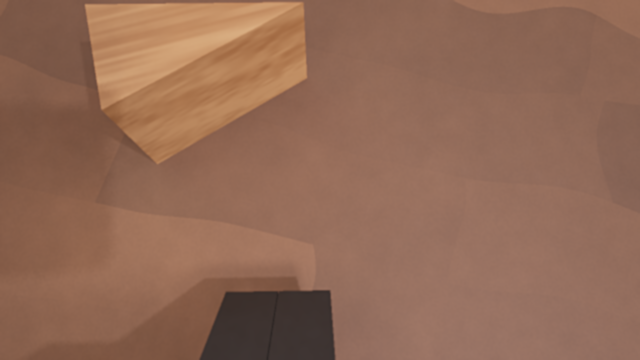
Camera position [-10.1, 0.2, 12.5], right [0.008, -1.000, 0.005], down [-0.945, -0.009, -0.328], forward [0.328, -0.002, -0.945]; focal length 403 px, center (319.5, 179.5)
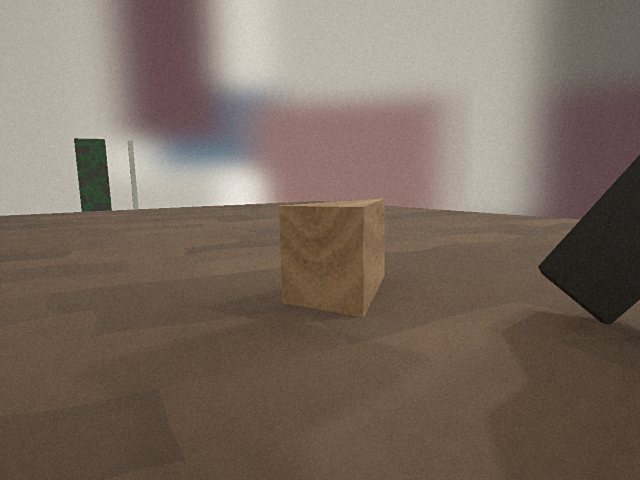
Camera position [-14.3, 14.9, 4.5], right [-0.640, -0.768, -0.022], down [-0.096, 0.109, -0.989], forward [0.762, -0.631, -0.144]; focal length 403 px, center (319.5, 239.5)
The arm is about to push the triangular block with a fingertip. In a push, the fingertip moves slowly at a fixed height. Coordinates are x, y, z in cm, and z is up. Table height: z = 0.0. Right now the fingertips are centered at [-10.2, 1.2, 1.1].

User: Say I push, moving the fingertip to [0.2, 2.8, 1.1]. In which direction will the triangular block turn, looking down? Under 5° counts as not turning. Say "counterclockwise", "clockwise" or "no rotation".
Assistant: counterclockwise
